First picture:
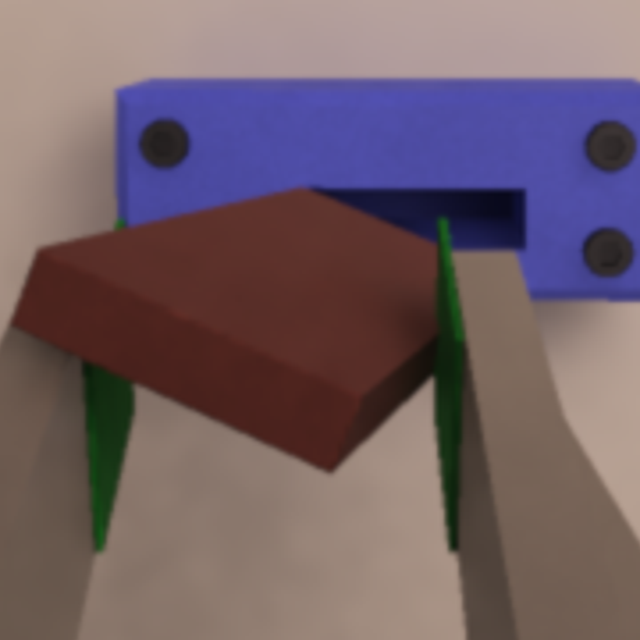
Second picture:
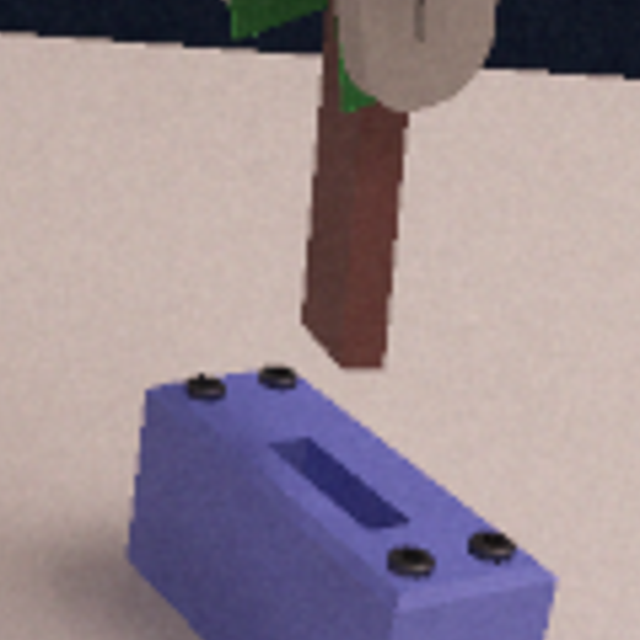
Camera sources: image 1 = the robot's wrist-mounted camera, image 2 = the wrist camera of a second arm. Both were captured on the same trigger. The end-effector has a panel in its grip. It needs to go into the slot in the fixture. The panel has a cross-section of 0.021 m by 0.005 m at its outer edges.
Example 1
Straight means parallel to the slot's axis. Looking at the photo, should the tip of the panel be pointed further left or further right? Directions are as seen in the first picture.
It should be pointed further left.

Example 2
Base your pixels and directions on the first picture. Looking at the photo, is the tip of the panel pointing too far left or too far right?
It's pointing too far right.
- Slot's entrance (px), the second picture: (337, 482)

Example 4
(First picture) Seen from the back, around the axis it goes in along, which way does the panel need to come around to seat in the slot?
Counterclockwise

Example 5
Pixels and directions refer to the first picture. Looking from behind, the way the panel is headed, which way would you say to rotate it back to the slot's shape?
Counterclockwise.
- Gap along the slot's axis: 17 mm
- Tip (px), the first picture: (394, 254)
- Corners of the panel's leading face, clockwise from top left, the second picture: (300, 325), (341, 326), (384, 371), (339, 370)
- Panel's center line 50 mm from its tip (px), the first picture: (240, 330)
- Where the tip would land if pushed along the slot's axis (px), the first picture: (397, 229)
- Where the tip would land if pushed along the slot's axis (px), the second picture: (320, 476)
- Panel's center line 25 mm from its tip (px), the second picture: (359, 132)

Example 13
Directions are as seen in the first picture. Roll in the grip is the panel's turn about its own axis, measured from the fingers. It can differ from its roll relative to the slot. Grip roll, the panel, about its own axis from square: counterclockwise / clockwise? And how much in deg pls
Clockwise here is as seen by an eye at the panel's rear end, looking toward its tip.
Clockwise, 22°

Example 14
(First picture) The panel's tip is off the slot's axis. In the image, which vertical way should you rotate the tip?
Up

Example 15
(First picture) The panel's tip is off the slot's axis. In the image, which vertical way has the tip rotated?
Down
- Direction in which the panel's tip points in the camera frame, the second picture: [-0.04, 0.96, 0.28]
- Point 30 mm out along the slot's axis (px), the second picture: (375, 249)
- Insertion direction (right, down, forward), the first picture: [0.05, -0.13, 0.99]

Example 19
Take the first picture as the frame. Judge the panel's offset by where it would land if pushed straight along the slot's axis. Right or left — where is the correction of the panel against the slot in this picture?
Right
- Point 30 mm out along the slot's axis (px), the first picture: (414, 265)
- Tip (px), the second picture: (340, 347)
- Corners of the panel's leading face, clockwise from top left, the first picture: (302, 186), (508, 275), (488, 324), (283, 234)
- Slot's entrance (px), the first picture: (416, 218)
